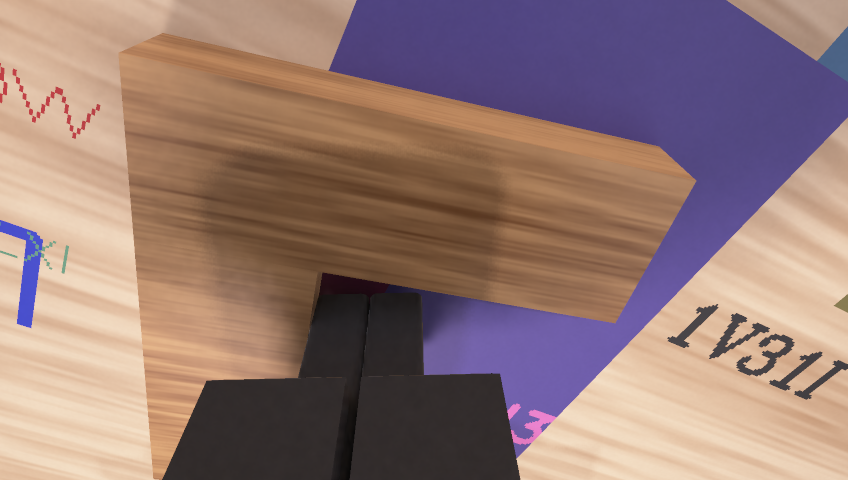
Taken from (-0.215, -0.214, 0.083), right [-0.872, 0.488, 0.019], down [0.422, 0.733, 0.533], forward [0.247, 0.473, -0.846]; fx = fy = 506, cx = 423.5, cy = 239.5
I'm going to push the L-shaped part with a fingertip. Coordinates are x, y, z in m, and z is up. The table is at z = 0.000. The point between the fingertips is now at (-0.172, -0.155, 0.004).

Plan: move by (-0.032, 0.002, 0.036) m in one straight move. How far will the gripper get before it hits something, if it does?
All the way

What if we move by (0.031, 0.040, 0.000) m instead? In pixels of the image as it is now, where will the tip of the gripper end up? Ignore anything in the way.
(356, 476)

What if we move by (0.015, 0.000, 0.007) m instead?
(309, 382)
